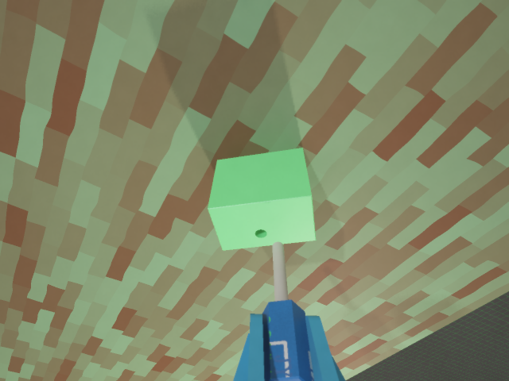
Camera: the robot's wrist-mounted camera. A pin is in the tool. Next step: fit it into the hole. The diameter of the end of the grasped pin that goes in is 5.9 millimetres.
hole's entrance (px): [261, 233]
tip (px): [277, 245]
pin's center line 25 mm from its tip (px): [280, 281]
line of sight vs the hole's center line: 45.7°
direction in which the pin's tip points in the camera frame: [0.02, -0.50, 0.86]
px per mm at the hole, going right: 1.8
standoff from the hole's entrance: 11.8 mm
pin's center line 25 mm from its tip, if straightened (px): [280, 286]
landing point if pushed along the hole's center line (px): [277, 229]
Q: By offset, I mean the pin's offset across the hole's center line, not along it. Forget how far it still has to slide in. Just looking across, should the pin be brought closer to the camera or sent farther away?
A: farther away
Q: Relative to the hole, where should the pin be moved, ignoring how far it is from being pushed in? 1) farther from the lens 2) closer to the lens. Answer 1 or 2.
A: 1
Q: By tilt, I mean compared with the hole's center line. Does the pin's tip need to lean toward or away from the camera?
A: It needs to lean toward the camera.
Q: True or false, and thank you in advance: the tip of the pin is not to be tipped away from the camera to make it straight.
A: True
